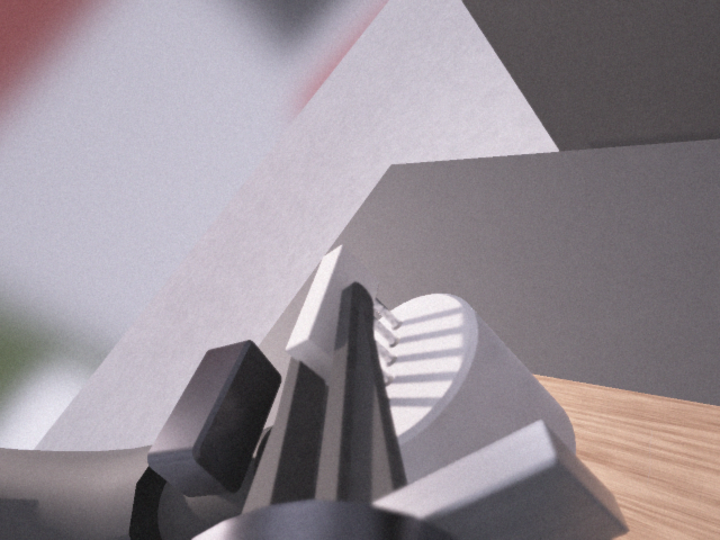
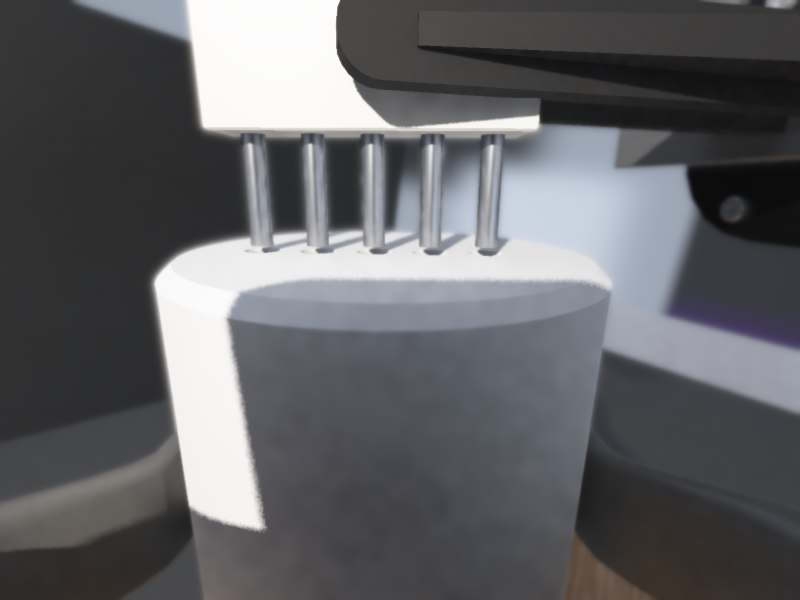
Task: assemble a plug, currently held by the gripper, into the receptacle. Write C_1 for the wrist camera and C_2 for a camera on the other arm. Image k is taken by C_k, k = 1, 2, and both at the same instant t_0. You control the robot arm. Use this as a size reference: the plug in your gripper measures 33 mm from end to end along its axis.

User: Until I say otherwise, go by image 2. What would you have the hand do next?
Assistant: It's lined up and straight, so guide it straight in.

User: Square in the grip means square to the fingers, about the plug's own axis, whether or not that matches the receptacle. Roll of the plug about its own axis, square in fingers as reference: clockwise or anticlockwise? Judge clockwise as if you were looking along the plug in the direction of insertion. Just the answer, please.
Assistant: Clockwise
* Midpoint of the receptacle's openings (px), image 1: (391, 360)
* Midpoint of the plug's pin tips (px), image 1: (389, 358)
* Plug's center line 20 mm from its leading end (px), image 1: (346, 319)
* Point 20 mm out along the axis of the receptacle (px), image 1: (348, 322)
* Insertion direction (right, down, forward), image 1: [0.65, 0.64, 0.41]
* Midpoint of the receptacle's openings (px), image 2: (374, 251)
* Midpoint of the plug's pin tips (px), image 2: (373, 245)
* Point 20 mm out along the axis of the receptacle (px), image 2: (373, 98)
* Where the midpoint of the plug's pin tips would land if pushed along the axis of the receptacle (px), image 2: (374, 251)
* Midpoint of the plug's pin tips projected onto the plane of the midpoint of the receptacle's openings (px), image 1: (391, 360)
